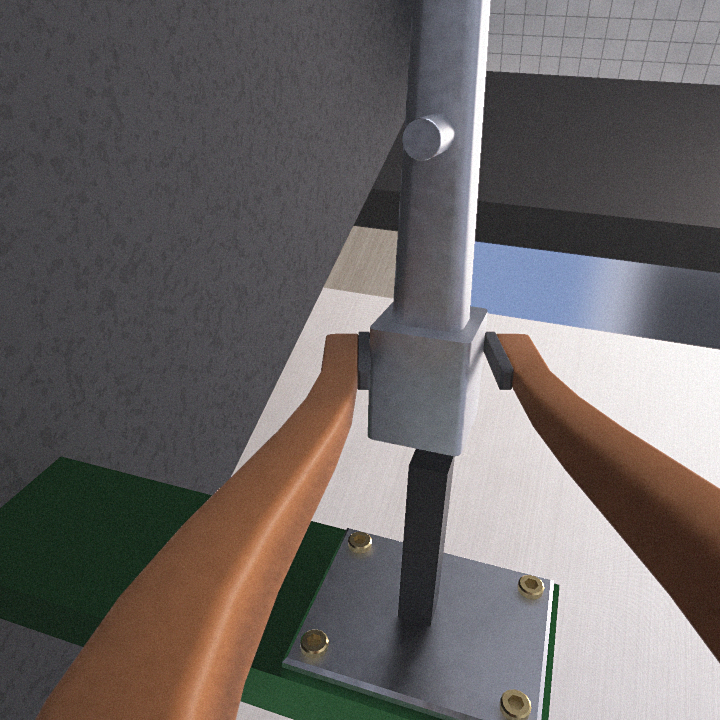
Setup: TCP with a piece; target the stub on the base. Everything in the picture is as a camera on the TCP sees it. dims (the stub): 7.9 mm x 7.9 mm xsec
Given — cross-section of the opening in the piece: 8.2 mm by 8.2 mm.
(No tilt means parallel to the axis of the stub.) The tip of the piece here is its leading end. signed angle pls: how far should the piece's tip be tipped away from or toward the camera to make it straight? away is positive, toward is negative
+5.2°
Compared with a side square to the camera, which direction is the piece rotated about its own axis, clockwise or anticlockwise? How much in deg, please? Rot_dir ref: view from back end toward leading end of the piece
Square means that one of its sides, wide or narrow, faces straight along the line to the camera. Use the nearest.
clockwise, 12.6°
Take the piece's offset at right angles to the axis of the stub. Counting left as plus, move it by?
-2.3 mm
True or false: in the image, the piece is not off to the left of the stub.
False
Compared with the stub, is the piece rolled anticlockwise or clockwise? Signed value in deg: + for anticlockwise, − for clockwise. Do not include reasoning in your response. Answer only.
-1.3
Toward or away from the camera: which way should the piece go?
Toward the camera
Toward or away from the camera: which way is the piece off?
Away from the camera
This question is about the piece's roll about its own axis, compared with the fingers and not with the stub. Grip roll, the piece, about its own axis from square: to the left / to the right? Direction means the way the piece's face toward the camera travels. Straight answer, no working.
left
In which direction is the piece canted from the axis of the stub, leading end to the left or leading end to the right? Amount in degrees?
right, 1.0°
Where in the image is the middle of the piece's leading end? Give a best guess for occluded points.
(424,425)
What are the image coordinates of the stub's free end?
(432,457)
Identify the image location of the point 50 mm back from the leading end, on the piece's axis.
(440,166)
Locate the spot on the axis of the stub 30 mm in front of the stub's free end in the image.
(445,325)
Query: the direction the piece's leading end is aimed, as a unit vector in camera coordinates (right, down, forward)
[-0.02, 0.91, 0.42]
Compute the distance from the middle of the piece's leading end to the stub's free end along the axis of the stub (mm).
6.7 mm
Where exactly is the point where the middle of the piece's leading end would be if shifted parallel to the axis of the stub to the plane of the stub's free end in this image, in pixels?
(421,451)
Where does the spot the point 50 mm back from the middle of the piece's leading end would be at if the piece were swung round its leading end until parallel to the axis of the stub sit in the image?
(445,172)
